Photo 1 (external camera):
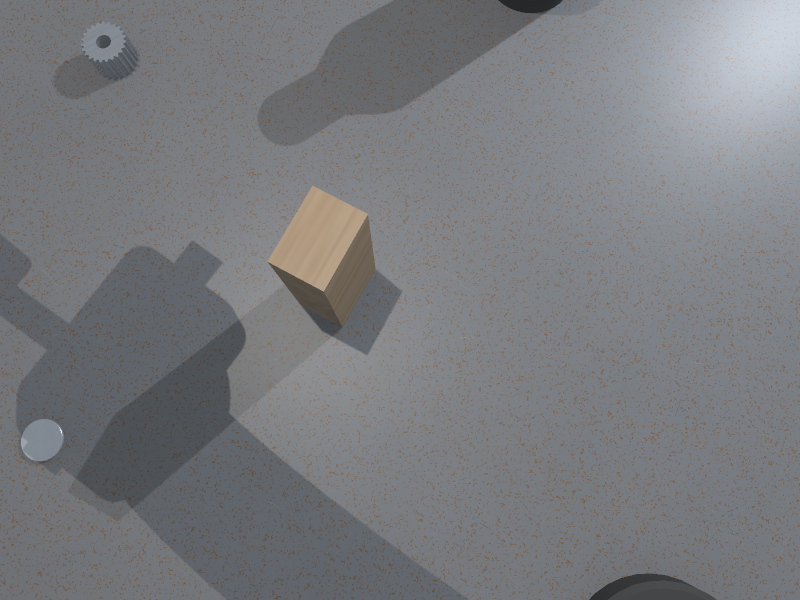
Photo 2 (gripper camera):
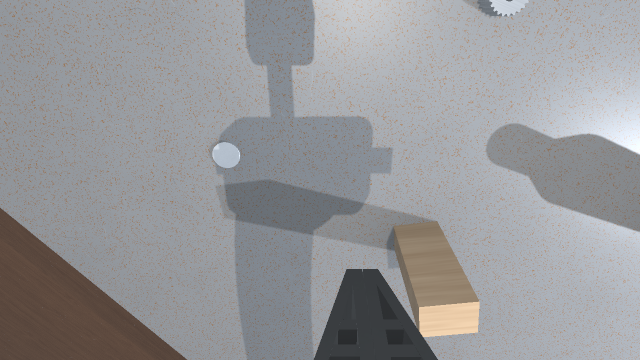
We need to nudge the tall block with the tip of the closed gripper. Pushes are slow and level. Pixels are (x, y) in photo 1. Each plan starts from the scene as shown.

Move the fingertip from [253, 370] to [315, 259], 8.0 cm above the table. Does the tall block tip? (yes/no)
yes

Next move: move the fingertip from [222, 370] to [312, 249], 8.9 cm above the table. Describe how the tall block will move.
It starts to tip over.
